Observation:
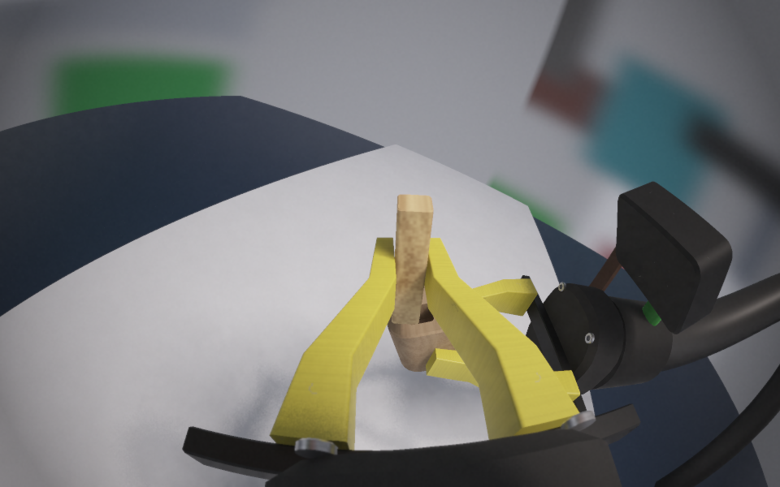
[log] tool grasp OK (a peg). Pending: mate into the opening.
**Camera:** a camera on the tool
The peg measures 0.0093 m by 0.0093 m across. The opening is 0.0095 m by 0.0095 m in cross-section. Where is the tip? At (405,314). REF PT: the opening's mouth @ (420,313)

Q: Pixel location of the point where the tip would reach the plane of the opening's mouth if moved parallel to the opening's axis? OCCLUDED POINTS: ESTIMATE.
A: (410,330)

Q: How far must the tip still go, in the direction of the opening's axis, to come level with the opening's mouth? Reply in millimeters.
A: 9.6 mm

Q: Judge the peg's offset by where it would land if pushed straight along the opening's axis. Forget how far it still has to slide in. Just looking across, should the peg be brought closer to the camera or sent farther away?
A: farther away

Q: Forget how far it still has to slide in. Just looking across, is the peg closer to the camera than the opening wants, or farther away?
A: closer

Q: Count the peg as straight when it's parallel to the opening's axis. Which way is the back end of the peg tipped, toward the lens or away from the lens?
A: Toward the lens

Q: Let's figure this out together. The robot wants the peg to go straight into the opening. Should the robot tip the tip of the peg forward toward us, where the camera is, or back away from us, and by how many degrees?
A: Forward toward us, 2 degrees.

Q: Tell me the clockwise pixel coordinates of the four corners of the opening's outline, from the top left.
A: (407,307), (431,302), (434,320), (409,325)
